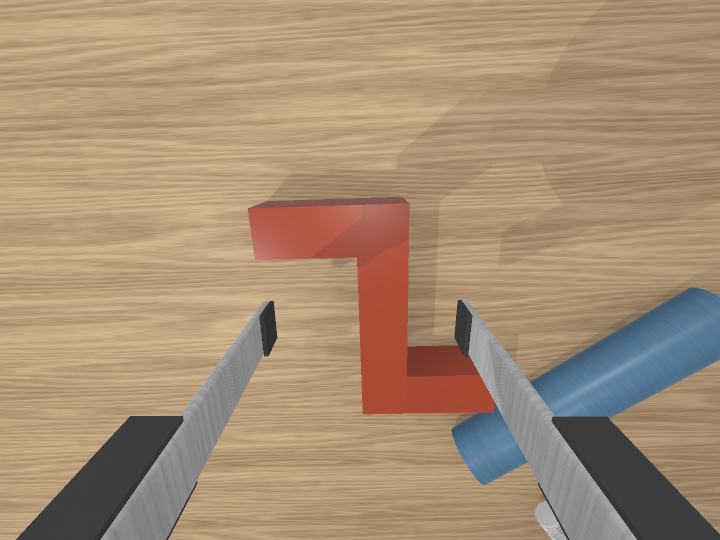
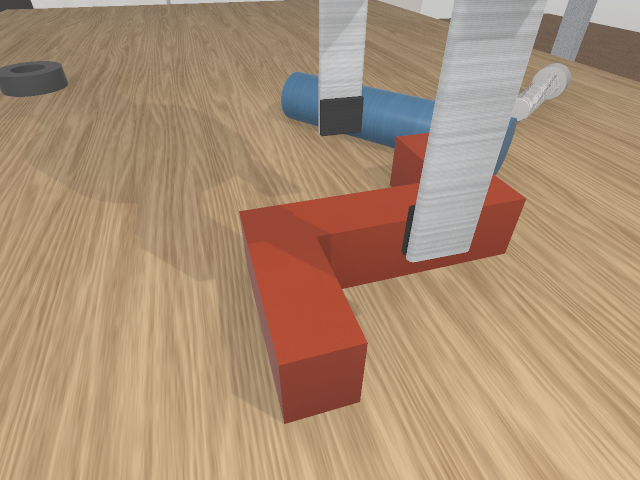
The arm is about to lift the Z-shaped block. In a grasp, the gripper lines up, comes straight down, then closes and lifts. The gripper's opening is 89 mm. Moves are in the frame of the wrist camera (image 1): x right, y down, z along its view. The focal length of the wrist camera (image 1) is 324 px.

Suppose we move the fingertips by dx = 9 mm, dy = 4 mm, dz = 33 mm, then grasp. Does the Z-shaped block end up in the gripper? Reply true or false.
true

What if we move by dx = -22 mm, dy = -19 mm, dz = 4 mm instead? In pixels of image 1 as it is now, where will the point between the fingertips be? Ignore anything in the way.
[322, 280]

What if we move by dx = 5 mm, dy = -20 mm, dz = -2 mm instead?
[376, 278]

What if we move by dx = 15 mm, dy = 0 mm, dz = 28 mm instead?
[390, 312]
